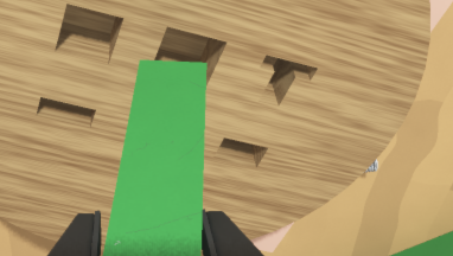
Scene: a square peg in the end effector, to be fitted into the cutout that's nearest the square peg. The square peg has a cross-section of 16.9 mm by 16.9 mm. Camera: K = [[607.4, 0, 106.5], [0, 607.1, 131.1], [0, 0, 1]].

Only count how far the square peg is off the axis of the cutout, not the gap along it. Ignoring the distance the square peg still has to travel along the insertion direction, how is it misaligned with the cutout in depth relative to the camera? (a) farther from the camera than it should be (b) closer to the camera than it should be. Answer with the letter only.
b

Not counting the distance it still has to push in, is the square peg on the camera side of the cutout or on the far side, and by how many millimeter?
On the camera side, 1.6 mm.

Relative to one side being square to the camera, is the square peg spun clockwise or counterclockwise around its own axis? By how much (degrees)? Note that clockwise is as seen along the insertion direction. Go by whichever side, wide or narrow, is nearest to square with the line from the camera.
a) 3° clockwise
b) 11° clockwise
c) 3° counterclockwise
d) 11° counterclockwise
c

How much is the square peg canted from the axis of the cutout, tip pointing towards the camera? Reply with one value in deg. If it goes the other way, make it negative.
-2

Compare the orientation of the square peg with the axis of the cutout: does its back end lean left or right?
left

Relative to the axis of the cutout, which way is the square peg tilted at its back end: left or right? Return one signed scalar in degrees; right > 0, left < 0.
-6

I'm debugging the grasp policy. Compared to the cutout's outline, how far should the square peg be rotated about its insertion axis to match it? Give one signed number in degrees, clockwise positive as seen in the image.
17°

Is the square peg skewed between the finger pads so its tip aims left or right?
right
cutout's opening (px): [186, 60]
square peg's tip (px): [172, 87]
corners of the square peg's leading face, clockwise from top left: [139, 58], [206, 61], [202, 115], [140, 111]
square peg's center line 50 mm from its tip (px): [157, 231]
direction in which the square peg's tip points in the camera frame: [0.14, -0.62, 0.77]
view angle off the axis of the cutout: 34°
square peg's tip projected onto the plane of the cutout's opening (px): [169, 57]
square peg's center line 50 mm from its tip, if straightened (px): [183, 236]
